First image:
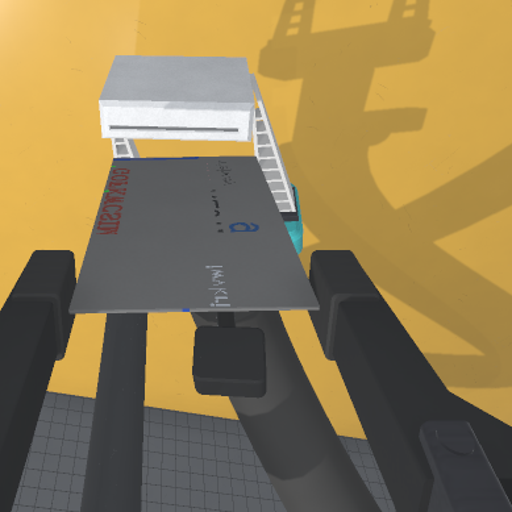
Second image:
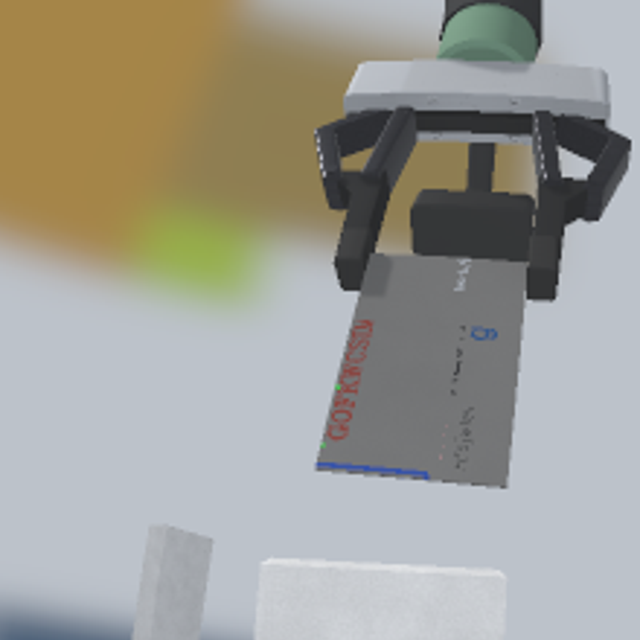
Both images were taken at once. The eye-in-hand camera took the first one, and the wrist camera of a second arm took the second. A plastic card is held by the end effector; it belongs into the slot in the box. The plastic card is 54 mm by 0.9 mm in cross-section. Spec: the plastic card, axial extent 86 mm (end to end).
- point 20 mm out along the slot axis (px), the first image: x=171, y=156
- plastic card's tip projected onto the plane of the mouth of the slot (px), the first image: x=186, y=123
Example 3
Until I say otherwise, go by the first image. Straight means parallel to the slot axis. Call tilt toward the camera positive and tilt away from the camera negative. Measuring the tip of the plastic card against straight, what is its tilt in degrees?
-13°
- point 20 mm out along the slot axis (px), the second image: x=387, y=492
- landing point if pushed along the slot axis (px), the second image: x=402, y=568
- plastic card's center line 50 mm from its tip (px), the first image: x=188, y=225
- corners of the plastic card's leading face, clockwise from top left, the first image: x=117, y=157, x=252, y=155, x=252, y=157, x=117, y=160
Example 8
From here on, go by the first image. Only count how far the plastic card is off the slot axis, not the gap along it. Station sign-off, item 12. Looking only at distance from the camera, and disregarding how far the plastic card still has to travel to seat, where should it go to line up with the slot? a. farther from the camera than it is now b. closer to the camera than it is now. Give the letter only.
a
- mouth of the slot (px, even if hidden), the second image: x=381, y=565
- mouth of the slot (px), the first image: x=174, y=129
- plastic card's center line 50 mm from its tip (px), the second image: x=433, y=337
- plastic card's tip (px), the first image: x=184, y=157
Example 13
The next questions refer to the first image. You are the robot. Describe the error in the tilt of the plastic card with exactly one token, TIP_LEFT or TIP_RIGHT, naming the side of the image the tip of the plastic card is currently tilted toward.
TIP_LEFT
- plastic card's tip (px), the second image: x=409, y=478
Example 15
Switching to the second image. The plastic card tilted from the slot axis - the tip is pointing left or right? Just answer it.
left
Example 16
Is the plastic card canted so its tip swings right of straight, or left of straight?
Left
